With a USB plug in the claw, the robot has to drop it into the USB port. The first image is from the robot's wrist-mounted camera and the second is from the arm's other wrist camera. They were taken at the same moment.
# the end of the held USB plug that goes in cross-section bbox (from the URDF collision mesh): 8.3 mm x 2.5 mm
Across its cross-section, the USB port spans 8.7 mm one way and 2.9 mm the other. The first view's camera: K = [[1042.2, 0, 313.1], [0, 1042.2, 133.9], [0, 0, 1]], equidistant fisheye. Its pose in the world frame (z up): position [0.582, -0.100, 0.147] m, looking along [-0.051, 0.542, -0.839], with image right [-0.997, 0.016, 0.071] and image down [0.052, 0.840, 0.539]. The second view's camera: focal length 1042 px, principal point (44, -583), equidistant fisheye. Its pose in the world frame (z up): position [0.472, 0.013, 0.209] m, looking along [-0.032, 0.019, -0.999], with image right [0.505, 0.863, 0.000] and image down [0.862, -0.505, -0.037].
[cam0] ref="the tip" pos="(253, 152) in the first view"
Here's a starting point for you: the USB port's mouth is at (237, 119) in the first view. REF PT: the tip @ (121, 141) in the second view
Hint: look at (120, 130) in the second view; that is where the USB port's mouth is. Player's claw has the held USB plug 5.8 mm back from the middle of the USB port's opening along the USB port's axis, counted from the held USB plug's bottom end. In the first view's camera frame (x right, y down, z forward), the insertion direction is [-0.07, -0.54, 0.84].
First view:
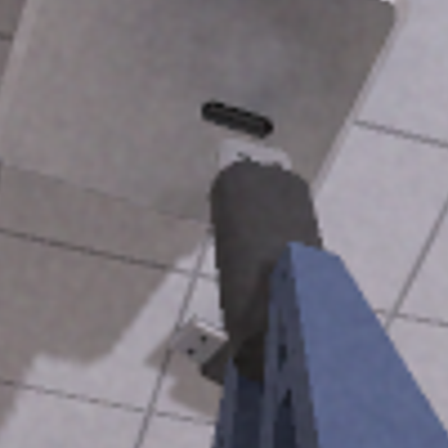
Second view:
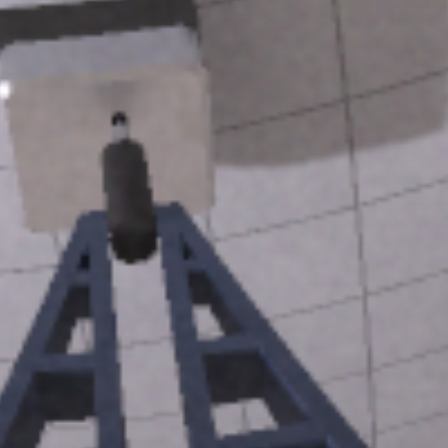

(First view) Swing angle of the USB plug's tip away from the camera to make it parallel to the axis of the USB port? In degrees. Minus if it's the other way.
2
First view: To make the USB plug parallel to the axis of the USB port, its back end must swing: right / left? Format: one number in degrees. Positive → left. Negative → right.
4
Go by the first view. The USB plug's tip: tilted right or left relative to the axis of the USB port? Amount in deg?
left, 4 degrees
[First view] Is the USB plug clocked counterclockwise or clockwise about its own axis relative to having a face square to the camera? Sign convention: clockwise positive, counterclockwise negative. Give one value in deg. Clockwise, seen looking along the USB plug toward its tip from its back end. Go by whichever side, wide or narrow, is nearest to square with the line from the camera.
29
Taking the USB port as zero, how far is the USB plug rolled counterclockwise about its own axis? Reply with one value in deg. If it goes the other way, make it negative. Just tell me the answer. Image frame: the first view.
0
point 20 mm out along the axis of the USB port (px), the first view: (239, 227)
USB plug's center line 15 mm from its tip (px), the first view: (267, 241)
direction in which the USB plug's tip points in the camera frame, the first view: [-0.14, -0.57, 0.81]
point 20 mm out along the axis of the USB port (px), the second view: (127, 196)
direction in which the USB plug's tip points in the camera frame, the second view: [0.00, 0.12, 0.99]
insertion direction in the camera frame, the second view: [0.00, 0.04, 1.00]
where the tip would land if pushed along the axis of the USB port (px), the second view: (119, 122)
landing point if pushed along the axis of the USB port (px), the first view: (251, 124)
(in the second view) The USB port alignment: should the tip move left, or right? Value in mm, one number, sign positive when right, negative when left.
0.1
